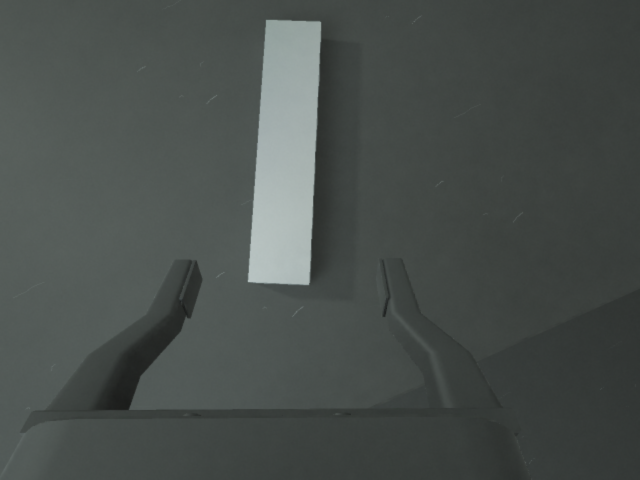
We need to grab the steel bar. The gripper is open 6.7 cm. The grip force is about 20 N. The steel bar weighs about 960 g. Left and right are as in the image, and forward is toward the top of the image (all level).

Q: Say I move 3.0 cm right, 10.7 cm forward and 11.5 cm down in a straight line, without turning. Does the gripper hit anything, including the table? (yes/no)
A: yes
